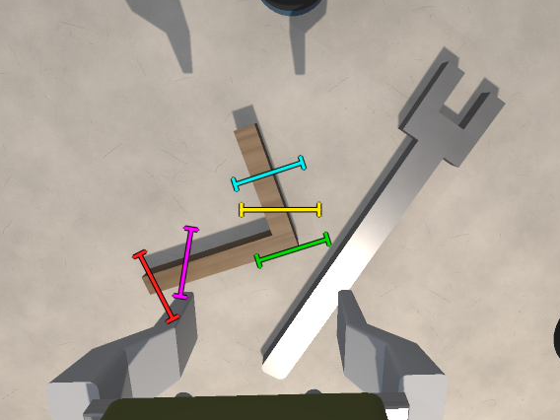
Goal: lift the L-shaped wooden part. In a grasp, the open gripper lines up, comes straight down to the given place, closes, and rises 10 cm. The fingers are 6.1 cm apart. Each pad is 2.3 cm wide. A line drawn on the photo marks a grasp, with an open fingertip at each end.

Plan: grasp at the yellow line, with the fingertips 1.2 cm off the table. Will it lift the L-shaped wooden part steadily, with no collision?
Yes.
